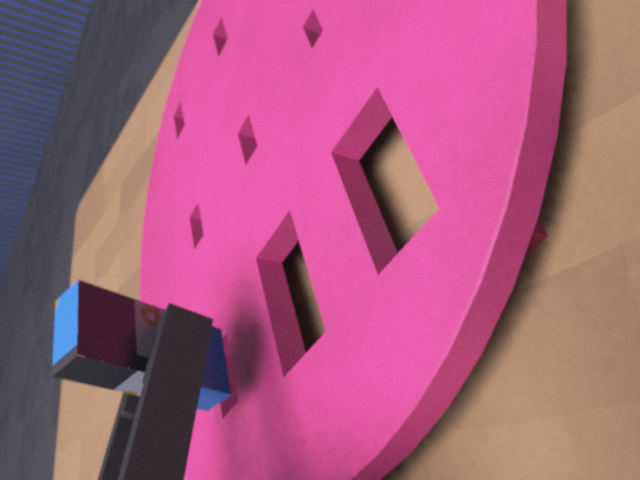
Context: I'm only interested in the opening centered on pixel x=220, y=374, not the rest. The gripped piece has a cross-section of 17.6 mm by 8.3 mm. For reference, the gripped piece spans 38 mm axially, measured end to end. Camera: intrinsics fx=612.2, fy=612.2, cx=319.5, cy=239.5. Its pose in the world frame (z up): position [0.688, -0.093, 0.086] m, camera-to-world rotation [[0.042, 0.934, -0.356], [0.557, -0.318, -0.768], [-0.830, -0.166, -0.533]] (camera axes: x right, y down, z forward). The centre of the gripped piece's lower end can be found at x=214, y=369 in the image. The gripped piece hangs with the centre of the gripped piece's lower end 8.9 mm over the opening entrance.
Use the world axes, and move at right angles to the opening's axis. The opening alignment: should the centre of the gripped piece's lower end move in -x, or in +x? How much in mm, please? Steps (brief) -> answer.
Move down in the image ≈ 1.1 mm, along [0.99, -0.17, 0.00]
Move away from the camera ≈ 15.7 mm, along [-0.17, -0.99, 0.00]
x: 1.1 × 0.99 + 15.7 × -0.17 = -1.6 mm
Final answer: -x, 1.6 mm

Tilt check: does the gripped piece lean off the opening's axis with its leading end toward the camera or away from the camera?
Away

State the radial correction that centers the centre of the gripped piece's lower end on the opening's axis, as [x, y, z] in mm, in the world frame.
[-1.6, -15.7, 0.0]

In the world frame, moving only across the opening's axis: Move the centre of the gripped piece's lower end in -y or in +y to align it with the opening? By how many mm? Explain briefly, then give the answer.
Move down in the image ≈ 1.1 mm, along [0.99, -0.17, 0.00]
Move away from the camera ≈ 15.7 mm, along [-0.17, -0.99, 0.00]
y: 1.1 × -0.17 + 15.7 × -0.99 = -15.7 mm
Final answer: -y, 15.7 mm

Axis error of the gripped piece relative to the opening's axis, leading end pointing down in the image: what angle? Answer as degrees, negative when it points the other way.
10

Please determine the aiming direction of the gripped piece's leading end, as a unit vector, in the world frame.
[0.12, -0.27, -0.96]

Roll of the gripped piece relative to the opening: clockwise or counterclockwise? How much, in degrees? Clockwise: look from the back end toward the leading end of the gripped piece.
0°

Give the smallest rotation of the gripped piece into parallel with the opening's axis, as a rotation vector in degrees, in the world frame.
[16, 7, 0]

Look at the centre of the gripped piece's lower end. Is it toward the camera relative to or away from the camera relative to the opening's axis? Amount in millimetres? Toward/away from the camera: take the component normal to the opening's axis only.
Toward, 15.7 mm

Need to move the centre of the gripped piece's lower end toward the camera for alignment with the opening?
No

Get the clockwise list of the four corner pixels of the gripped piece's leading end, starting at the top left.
x=199, y=345, x=221, y=329, x=231, y=394, x=207, y=411

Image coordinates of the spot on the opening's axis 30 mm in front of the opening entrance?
x=104, y=367

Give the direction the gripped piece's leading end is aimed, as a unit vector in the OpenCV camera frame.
[0.65, 0.36, 0.67]

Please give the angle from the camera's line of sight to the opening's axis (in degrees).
65°

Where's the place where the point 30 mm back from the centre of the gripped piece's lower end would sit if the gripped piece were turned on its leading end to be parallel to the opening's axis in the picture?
x=82, y=361

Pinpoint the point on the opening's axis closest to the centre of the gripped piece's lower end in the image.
x=188, y=372

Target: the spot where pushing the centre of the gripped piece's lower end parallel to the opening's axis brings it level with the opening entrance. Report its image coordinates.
x=248, y=371
